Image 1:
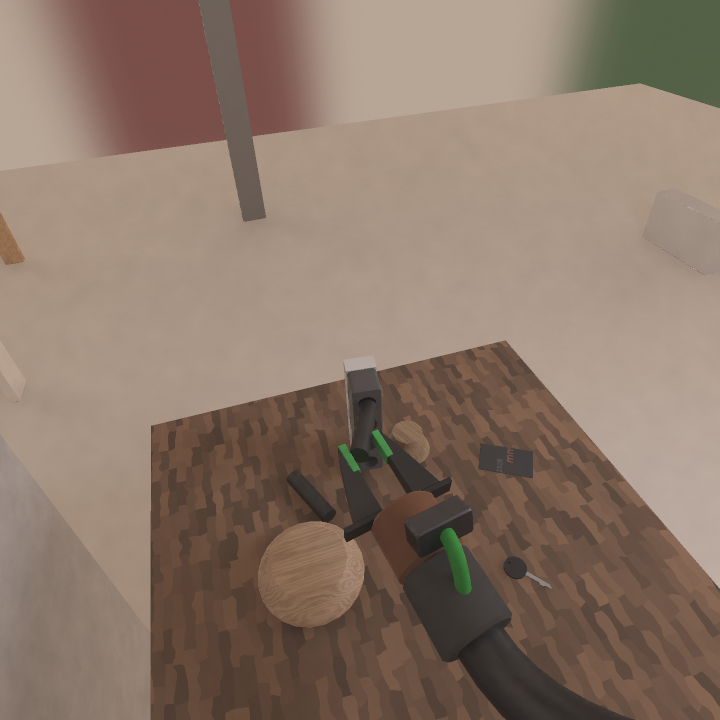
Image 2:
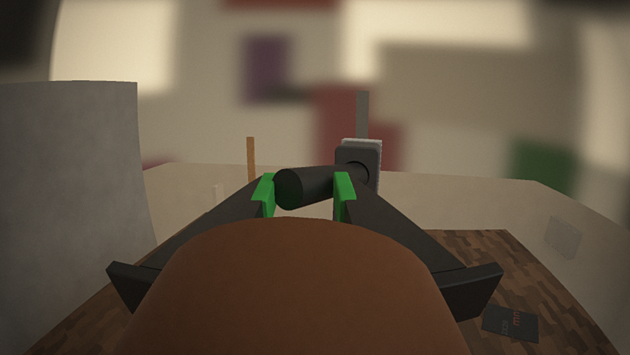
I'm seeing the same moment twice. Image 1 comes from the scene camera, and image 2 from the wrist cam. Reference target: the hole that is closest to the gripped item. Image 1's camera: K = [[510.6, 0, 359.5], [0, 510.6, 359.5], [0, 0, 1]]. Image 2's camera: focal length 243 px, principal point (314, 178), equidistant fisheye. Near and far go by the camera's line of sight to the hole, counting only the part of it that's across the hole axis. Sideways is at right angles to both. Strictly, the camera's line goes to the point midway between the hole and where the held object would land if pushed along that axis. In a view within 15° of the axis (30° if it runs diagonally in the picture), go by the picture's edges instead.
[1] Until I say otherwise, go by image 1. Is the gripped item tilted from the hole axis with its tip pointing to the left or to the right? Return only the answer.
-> right
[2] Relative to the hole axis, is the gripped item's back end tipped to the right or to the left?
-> left
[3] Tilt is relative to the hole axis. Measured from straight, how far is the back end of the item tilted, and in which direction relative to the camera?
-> 10°, toward the camera
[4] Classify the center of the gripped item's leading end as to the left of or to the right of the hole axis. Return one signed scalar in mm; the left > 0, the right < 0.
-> -1.1
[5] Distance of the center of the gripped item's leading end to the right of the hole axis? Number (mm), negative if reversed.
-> 1.1
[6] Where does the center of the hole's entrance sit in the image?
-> (366, 404)
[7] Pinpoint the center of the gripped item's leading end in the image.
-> (368, 406)
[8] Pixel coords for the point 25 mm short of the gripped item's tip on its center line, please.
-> (365, 419)
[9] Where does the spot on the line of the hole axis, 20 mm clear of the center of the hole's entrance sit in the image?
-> (370, 415)
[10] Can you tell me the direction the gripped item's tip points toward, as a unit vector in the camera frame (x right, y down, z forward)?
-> [0.14, -0.55, 0.82]
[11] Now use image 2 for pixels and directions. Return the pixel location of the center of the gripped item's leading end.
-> (355, 176)
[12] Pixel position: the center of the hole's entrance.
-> (354, 175)
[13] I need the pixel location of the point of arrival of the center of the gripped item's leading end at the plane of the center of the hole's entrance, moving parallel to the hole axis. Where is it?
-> (355, 175)
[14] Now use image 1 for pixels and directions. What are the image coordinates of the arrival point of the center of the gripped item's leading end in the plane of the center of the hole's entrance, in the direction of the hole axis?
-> (367, 404)
